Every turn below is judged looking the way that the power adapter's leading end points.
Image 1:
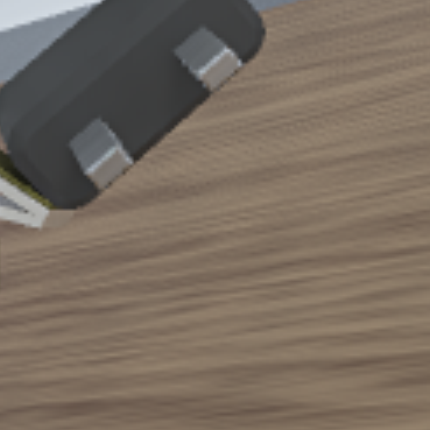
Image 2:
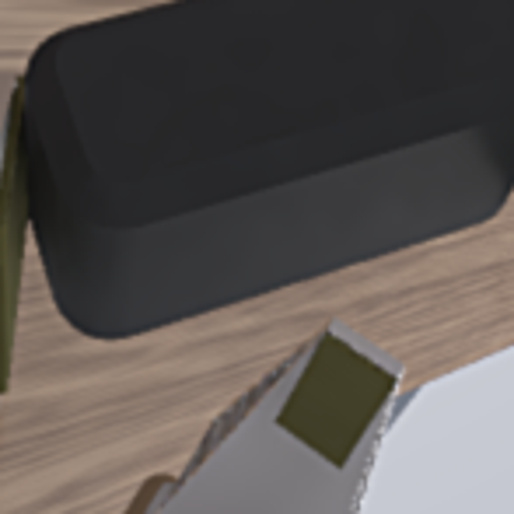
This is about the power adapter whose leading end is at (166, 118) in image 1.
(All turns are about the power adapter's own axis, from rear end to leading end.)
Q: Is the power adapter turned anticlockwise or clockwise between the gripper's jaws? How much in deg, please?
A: anticlockwise, 18°

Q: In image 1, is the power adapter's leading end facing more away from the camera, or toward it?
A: toward
